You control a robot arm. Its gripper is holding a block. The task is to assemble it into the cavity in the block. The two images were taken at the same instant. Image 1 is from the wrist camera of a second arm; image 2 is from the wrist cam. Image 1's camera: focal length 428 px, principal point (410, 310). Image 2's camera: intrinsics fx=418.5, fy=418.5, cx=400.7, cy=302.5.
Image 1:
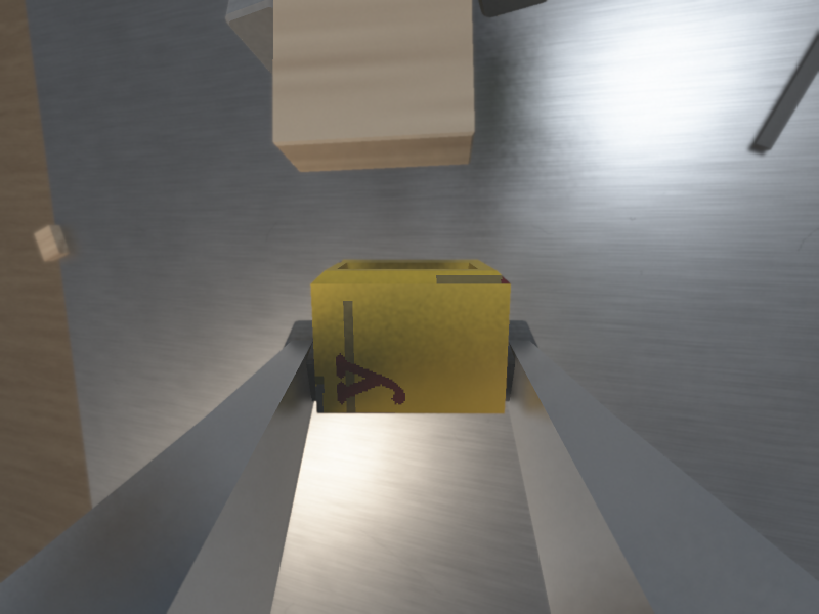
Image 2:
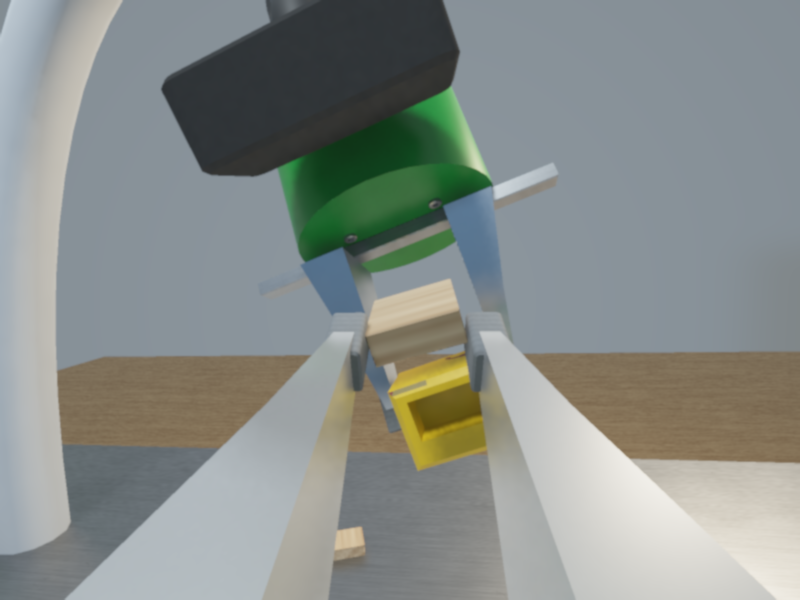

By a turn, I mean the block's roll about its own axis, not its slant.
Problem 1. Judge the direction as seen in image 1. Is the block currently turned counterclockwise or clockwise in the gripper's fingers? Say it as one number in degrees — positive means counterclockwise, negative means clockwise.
-17

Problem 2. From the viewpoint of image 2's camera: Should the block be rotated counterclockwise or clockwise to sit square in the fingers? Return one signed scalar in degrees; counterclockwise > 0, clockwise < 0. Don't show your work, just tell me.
-17
